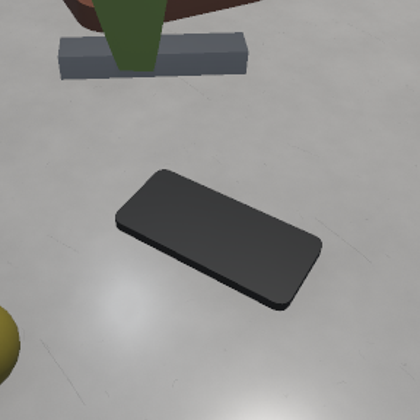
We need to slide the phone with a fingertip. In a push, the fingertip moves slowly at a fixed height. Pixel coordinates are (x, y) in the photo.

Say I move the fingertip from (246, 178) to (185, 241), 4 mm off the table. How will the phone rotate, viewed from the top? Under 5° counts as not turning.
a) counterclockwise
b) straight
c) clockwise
a
